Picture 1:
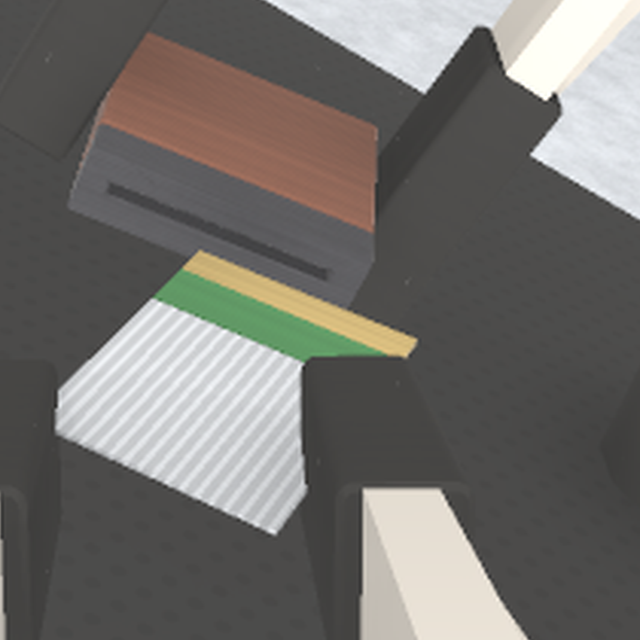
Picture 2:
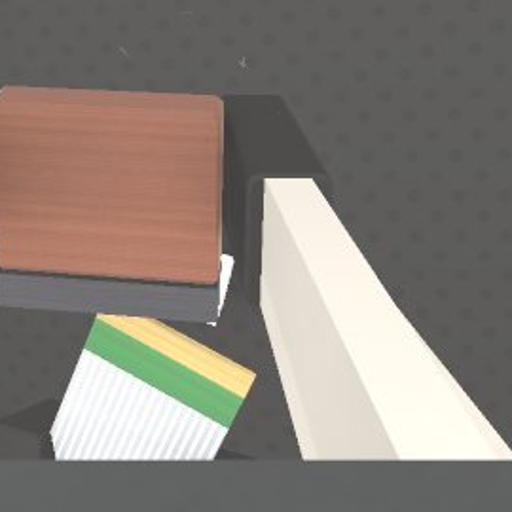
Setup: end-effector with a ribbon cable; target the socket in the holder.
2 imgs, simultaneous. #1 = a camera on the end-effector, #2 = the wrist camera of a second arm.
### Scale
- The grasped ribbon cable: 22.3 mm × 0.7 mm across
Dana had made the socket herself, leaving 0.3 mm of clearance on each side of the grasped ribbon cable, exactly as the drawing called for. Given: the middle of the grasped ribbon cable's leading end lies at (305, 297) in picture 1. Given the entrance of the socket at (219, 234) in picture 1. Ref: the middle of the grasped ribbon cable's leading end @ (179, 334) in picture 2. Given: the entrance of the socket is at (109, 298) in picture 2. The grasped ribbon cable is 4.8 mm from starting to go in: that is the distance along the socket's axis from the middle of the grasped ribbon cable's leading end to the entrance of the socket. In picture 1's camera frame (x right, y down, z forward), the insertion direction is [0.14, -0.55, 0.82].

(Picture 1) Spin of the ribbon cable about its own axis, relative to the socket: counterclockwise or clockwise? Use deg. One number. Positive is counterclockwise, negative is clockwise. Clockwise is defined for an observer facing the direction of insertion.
12

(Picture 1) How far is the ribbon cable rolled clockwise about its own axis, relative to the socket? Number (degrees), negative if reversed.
-12

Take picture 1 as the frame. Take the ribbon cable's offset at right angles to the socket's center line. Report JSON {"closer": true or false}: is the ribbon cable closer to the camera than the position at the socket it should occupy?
{"closer": false}

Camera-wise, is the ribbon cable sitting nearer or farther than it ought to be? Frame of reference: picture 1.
farther

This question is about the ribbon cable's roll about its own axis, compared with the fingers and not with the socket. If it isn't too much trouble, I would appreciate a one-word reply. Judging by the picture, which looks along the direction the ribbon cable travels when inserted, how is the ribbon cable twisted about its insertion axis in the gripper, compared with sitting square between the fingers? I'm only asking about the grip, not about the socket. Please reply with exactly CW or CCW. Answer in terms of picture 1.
CW

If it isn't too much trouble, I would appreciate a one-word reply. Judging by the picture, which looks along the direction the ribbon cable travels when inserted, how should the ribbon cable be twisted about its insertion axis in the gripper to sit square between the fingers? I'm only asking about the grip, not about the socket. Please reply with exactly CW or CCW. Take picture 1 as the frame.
CCW

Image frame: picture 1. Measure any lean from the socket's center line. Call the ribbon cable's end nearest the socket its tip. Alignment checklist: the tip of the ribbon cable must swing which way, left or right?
left

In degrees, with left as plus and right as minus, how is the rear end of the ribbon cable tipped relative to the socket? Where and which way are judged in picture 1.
+20°

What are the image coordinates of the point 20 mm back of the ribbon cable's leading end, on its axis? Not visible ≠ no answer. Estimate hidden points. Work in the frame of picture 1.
(213, 402)

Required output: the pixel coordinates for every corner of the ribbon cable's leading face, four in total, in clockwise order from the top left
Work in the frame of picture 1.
(202, 251), (414, 338), (412, 344), (201, 257)

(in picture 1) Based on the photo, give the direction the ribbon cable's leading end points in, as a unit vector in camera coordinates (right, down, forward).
[0.47, -0.46, 0.75]

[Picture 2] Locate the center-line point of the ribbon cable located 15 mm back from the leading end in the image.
(144, 411)

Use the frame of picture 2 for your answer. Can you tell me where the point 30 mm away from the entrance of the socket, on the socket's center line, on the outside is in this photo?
(114, 478)

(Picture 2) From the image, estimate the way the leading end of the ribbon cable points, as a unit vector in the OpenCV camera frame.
[0.29, -0.84, -0.47]

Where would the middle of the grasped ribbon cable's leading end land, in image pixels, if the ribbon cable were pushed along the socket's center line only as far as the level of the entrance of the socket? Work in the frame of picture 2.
(179, 303)

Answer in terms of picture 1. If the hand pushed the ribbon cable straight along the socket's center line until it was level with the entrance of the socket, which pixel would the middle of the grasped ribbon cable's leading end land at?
(308, 270)
